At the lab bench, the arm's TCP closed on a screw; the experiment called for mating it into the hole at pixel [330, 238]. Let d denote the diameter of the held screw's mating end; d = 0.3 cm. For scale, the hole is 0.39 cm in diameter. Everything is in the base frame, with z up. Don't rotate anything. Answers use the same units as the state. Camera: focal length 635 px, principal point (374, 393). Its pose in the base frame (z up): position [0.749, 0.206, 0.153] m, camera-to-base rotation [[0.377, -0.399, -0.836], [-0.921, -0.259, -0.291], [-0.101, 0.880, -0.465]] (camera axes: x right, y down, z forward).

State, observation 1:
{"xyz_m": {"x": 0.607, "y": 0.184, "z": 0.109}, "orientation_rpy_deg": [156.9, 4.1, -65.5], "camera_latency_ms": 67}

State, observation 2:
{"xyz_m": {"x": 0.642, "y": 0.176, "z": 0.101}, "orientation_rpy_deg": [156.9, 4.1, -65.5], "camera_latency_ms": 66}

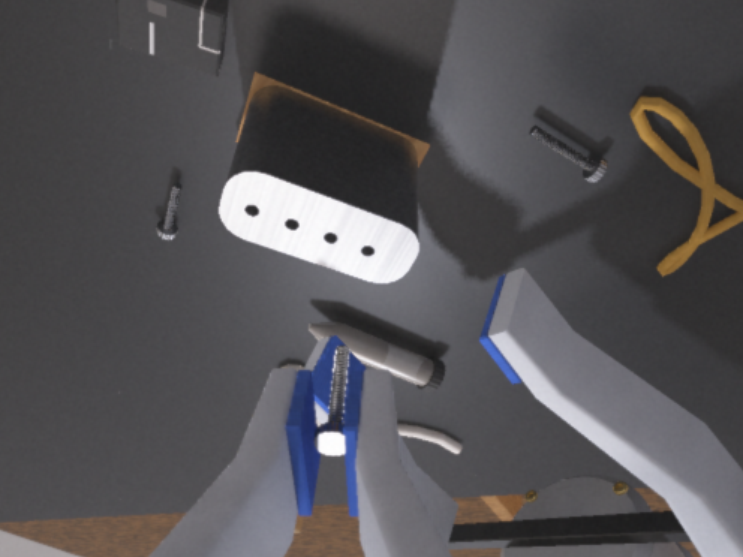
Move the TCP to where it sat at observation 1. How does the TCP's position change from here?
{"x": -0.035, "y": 0.008, "z": 0.008}

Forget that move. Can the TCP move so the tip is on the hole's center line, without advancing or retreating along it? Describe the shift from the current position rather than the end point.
{"x": -0.006, "y": 0.004, "z": 0.001}
